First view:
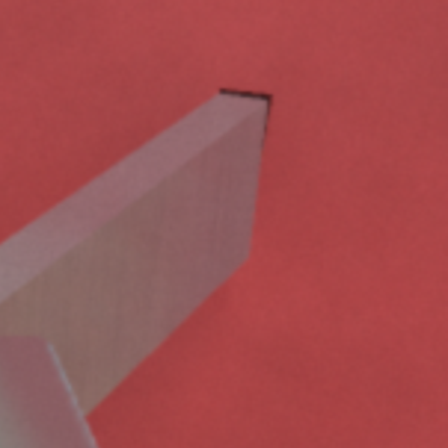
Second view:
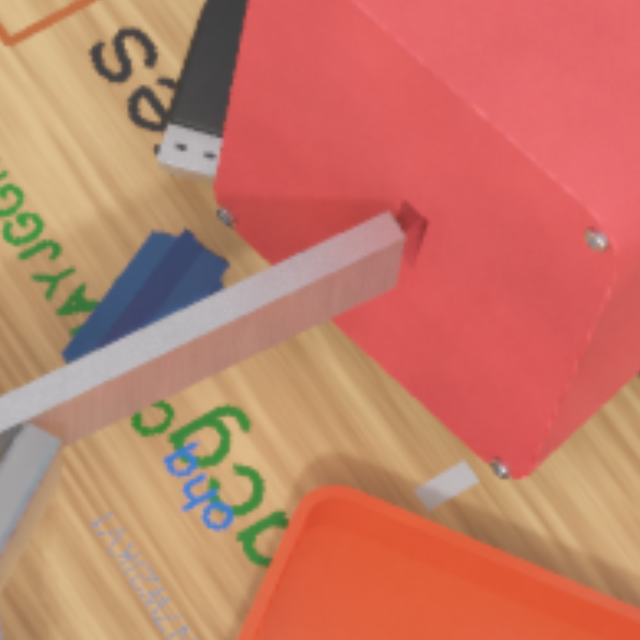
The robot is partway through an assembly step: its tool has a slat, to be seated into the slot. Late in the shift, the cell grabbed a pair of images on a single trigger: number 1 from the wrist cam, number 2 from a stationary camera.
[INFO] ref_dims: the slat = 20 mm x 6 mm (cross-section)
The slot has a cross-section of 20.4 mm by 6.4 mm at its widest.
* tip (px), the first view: (234, 176)
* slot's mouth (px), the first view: (232, 170)
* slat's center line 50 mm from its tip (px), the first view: (60, 320)
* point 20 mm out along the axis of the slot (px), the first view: (224, 223)
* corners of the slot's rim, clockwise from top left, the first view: (219, 88), (272, 94), (245, 249), (195, 242)
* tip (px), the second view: (393, 248)
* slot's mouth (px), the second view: (408, 234)
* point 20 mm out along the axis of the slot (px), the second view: (331, 303)
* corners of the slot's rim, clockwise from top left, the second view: (402, 198), (428, 221), (413, 269), (388, 246)
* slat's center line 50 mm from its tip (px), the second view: (150, 366)
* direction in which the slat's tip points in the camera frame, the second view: [0.89, -0.42, 0.16]
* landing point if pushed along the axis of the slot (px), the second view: (410, 233)
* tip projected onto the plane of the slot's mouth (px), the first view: (236, 165)
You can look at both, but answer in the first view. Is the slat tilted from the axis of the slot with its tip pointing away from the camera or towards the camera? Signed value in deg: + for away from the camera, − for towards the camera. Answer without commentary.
-1
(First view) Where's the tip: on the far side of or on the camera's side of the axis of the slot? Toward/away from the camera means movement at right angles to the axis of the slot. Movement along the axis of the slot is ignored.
camera's side
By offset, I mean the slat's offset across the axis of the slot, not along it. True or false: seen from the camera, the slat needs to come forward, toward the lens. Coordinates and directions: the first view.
False
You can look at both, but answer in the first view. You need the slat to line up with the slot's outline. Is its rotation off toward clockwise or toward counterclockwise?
It's off toward counterclockwise.
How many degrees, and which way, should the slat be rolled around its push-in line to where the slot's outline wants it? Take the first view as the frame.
3° clockwise.
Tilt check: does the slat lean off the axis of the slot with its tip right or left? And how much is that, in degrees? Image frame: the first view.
right, 16°
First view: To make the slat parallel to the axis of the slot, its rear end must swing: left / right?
right
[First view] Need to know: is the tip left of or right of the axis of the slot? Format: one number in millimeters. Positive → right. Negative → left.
0.3
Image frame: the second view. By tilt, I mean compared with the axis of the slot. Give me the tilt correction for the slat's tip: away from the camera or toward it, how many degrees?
Away from the camera, 5°
